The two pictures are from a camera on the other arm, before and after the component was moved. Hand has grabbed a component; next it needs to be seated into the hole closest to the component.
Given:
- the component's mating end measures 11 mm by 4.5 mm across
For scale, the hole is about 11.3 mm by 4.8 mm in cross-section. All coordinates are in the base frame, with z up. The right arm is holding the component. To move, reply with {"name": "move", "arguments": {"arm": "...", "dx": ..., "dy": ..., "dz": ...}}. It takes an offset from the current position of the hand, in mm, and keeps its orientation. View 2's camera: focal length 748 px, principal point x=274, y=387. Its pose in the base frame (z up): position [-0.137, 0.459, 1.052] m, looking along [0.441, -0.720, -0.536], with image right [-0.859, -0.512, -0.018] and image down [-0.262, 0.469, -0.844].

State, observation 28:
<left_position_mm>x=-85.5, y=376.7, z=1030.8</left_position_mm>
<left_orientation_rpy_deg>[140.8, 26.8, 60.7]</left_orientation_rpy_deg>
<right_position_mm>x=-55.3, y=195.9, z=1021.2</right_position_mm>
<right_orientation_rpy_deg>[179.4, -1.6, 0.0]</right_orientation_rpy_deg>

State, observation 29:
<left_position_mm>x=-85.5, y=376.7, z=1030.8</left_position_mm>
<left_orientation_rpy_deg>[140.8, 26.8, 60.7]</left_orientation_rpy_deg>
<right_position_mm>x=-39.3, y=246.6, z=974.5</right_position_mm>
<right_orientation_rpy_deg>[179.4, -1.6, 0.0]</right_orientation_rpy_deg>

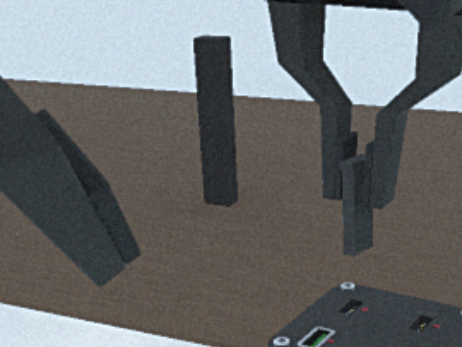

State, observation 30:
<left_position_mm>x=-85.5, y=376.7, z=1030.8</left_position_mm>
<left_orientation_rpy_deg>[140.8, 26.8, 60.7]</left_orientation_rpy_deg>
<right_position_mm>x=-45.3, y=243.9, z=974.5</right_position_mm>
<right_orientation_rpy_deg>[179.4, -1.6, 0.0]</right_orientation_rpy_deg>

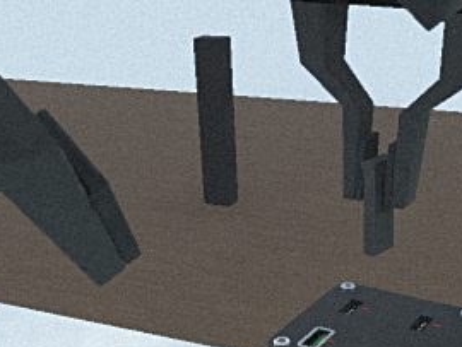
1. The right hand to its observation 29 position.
{"name": "move", "arguments": {"arm": "right", "dx": 6.0, "dy": 2.7, "dz": 0.0}}

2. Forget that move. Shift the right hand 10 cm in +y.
{"name": "move", "arguments": {"arm": "right", "dx": 0.0, "dy": 100.0, "dz": 0.0}}
